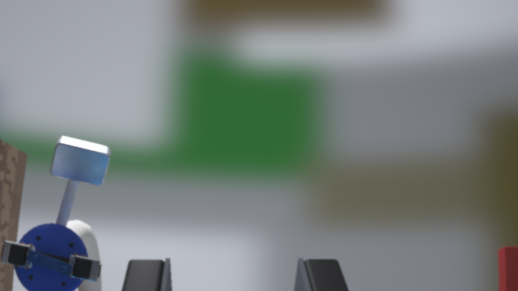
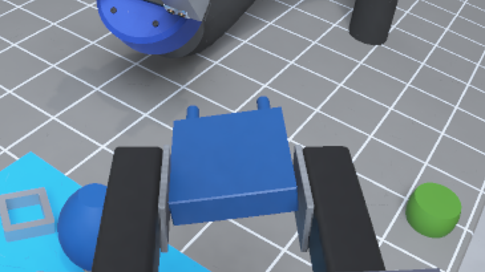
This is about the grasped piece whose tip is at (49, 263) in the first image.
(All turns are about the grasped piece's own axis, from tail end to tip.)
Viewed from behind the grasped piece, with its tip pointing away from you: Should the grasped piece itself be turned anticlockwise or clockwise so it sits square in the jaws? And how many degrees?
clockwise, 9 deg
